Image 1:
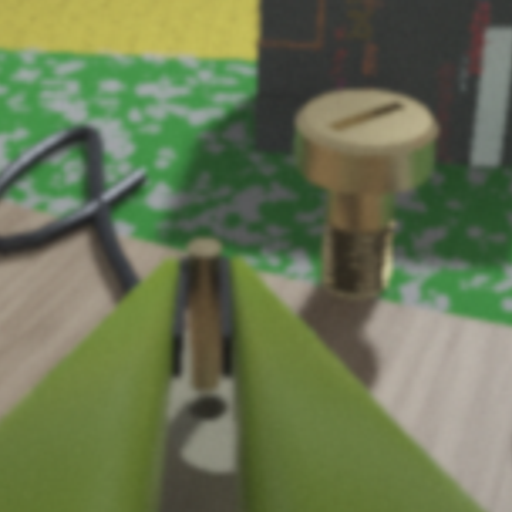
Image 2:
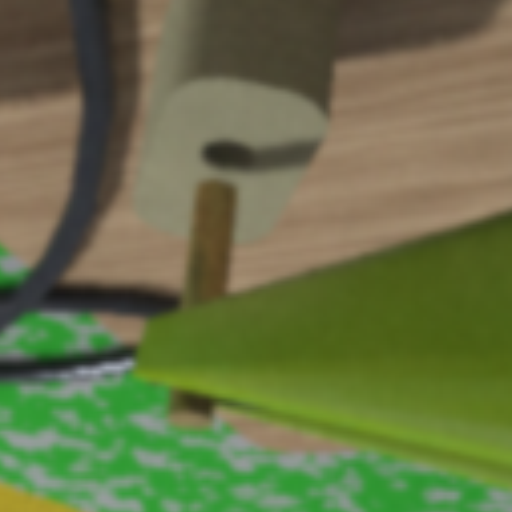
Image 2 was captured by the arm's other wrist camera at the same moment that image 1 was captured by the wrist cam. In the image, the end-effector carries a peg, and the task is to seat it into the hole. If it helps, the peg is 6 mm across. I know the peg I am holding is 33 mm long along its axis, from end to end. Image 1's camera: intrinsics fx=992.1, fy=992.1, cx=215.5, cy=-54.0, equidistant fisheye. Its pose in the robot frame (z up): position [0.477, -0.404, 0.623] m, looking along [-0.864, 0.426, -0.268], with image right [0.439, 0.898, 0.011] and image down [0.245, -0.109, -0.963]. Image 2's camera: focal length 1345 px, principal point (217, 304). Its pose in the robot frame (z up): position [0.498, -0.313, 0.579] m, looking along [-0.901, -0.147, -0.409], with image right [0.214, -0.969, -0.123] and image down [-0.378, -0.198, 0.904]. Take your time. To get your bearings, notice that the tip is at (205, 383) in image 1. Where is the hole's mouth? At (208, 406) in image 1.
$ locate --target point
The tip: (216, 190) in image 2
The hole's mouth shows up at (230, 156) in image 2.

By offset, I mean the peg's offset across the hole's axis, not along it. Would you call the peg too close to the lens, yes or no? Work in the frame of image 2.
No
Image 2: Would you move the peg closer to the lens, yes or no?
Yes
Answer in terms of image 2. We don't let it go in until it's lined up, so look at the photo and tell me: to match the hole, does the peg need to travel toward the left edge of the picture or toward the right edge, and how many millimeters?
Toward the right edge, 1.2 mm
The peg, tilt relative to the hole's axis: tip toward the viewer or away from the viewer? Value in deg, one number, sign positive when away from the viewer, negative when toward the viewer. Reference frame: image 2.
1
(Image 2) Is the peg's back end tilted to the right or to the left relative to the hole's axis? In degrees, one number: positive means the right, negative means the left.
1
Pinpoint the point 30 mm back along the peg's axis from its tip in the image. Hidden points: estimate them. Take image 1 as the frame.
(204, 262)
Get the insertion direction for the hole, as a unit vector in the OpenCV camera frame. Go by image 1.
[-0.01, 0.96, 0.27]
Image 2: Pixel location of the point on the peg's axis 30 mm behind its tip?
(192, 397)
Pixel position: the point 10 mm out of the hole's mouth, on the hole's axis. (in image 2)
(221, 222)
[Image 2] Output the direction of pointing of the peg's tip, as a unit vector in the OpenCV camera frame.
[0.10, -0.90, 0.42]
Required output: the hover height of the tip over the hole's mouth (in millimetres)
3.9 mm
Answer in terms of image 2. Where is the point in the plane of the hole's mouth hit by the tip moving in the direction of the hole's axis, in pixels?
(220, 166)
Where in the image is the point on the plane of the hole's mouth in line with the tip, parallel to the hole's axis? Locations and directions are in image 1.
(205, 397)
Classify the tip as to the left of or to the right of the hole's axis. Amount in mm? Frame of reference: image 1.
Left, 0.6 mm
